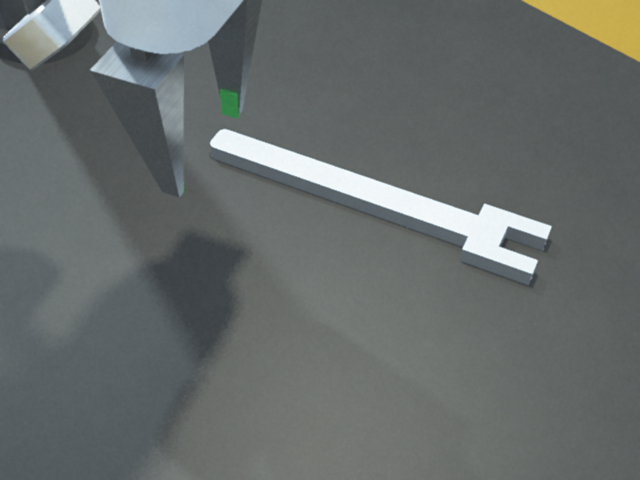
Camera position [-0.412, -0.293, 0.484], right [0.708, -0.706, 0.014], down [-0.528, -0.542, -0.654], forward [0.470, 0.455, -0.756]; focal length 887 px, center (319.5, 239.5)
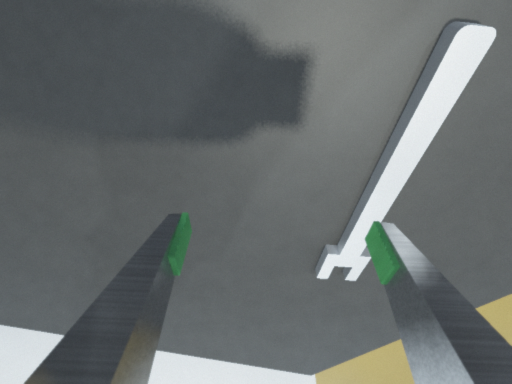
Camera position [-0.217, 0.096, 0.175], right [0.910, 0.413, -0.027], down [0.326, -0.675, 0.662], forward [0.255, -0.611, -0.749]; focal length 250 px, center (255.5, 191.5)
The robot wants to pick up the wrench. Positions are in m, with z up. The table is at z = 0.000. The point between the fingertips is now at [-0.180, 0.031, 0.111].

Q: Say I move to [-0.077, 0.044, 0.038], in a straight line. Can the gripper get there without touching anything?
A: Yes

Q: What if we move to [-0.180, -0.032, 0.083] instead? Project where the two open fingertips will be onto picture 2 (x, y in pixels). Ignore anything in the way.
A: [174, 250] and [284, 254]

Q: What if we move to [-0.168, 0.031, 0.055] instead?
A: [232, 154] and [353, 159]

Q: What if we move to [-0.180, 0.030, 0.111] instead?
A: [189, 224] and [365, 232]

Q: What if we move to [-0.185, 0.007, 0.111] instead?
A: [166, 251] and [322, 258]
